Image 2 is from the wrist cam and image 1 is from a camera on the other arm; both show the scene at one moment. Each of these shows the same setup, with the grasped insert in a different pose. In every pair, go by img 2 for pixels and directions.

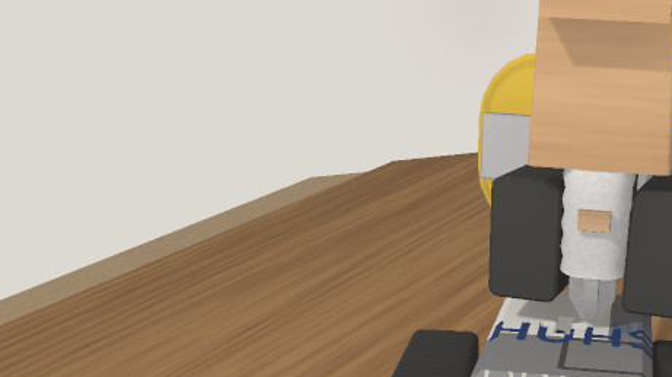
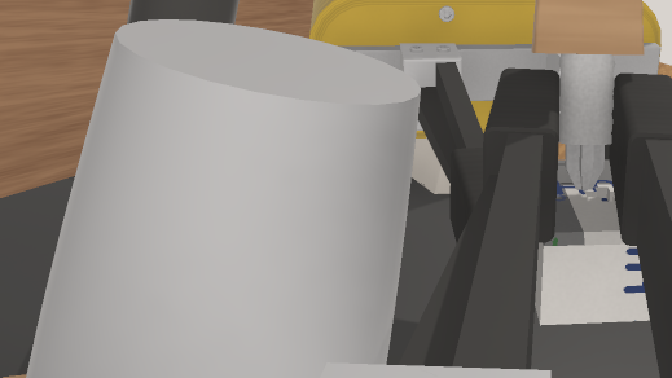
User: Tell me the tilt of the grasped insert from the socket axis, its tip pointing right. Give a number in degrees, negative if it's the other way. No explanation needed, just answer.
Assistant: 2

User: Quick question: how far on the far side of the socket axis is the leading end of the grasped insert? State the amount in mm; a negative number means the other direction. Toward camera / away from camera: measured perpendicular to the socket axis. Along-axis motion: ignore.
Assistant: -1.6

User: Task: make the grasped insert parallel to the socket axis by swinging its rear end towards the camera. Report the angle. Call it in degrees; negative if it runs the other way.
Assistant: 9

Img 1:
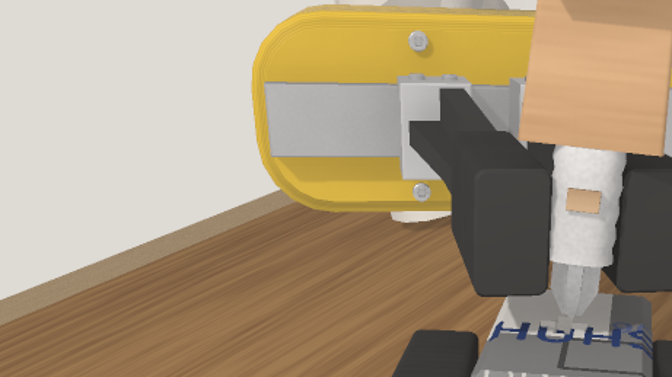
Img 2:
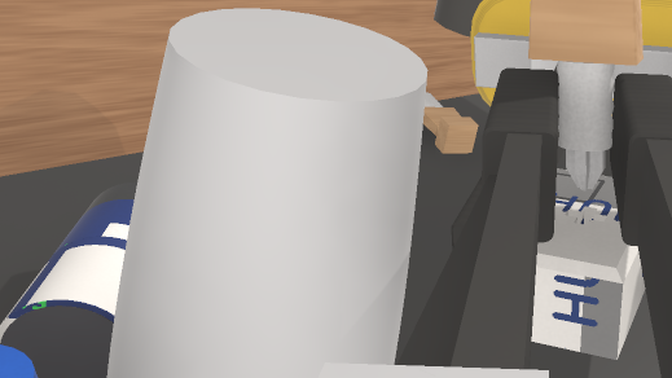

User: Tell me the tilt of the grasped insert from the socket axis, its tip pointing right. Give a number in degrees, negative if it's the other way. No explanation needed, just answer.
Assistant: 3

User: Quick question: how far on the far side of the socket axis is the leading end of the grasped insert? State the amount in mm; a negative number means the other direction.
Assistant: 4.9

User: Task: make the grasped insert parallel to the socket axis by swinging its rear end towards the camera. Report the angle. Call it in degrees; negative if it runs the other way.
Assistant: 1
